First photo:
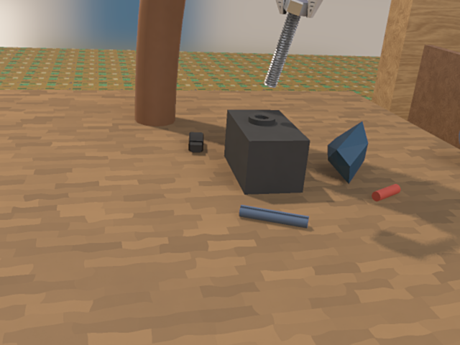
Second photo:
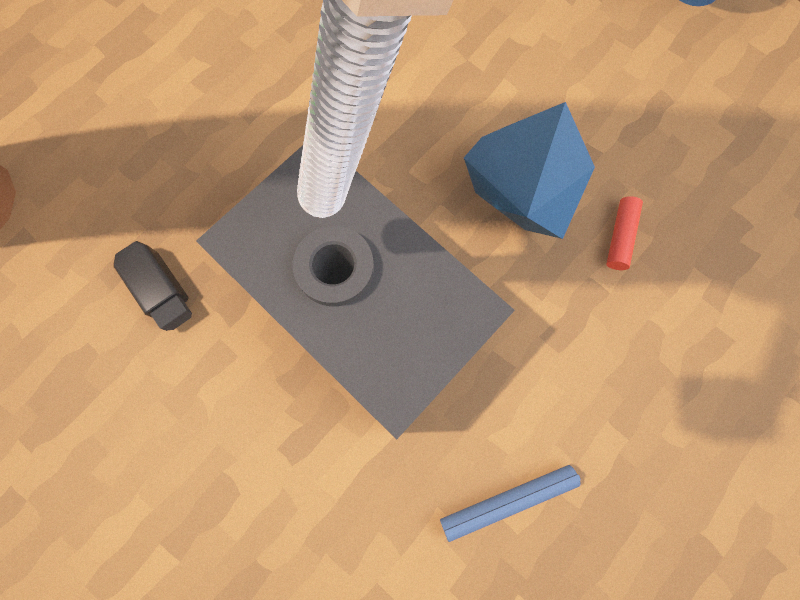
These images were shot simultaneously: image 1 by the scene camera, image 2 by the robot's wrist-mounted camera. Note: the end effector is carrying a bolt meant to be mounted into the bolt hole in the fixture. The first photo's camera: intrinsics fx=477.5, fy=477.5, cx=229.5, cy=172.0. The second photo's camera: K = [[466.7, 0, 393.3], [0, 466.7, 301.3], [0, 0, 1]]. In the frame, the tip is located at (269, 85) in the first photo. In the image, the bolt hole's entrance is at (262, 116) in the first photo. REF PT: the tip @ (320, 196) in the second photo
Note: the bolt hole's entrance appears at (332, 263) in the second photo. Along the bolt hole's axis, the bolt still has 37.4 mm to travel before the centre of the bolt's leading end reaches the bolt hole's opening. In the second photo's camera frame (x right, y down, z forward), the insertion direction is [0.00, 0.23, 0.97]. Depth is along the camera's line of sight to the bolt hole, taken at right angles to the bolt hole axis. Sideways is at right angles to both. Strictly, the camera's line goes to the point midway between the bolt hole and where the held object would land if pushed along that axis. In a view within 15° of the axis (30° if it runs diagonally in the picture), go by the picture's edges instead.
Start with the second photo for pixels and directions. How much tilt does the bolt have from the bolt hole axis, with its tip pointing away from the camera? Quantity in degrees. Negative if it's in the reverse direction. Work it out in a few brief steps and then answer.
Tip at (320, 196)
50 mm back along its center line: (343, 104)
If it were straight, that would be at (287, 97)
The difference has a component of 18.7 px toward the camera
At about 3.79 px/mm, that's 18.7 / 3.79 = 4.9 mm
Its top leans asin(4.9 / 50) = 6° that way, so its tip points away from the camera
Final answer: 6
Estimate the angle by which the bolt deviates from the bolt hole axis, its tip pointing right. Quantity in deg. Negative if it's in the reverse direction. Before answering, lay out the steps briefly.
Tip at (320, 196)
50 mm back along its center line: (343, 104)
If it were straight, that would be at (287, 97)
The difference has a component of 50.6 px right
At about 4.32 px/mm, that's 50.6 / 4.32 = 11.7 mm
Its top leans asin(11.7 / 50) = 14° that way, so its tip points left
Final answer: -14
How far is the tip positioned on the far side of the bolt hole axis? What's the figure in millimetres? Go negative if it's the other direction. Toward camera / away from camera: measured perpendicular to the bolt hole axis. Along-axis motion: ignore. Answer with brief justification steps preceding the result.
The second photo: tip at (320, 196), bolt hole at (332, 263)
The first photo: tip at (269, 85), bolt hole at (262, 116)
Let g be the gap along the axis, d the offset away from the second photo's camera, and s the offset to the right in the second photo
s ≈ 4.2 mm
In the second photo it looks 22.1 mm out along the axis: 0.34 g + 0.94 d - 0.03 s = 22.1
In the first photo it looks 38.5 mm out along the axis: 0.96 g + 0.29 d - 0.04 s = 38.5
Solving: g = 37.2 mm, d = 10.2 mm
Final answer: 10.2
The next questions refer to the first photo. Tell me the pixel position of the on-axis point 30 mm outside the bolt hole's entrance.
(264, 92)
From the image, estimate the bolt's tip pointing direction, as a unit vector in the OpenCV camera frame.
[-0.27, 0.81, 0.52]
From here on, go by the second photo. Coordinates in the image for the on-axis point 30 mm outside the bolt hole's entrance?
(321, 235)
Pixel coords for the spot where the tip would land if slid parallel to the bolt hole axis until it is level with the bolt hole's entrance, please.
(334, 237)
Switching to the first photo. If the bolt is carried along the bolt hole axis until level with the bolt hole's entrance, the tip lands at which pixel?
(266, 114)
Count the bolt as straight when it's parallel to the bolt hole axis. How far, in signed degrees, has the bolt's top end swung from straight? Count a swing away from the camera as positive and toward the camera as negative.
-8°
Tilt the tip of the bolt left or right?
Right
